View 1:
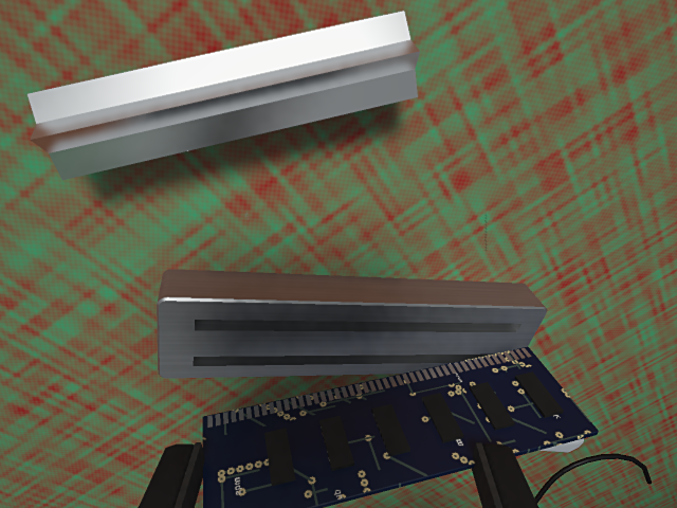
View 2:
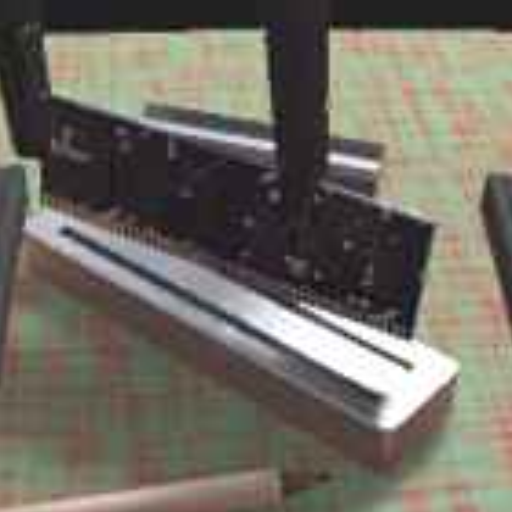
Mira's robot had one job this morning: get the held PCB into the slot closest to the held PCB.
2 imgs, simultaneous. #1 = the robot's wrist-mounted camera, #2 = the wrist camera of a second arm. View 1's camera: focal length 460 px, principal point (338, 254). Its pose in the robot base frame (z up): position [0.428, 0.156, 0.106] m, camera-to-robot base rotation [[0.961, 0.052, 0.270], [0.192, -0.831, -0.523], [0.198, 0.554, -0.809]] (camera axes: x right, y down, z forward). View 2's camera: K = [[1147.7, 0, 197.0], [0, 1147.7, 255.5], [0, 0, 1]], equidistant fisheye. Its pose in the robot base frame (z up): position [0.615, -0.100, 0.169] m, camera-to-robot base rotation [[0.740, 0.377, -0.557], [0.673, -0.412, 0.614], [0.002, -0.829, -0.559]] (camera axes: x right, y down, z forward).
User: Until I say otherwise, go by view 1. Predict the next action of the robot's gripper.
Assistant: Swing the held PCB's back end 3° left, pivoting on its leading end. Twist it 12° clockwise, as seen from its back end. Shift the held PCB 2 mm left and 1 mm to the far side. Then push it straight in.
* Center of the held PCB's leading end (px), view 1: (376, 380)
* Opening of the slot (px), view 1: (363, 359)
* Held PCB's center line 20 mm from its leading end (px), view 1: (402, 441)
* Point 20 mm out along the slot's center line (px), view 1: (381, 415)
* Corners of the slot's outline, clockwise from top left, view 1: (195, 356), (504, 354), (500, 362), (194, 366)
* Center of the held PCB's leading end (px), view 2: (214, 269)
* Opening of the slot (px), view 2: (204, 306)
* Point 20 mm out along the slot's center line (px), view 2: (205, 232)
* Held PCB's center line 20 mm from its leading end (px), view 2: (220, 193)
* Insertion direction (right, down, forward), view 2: [0.00, 0.83, 0.56]
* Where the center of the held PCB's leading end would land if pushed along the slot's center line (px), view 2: (213, 304)
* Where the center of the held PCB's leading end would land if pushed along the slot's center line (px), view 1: (368, 355)
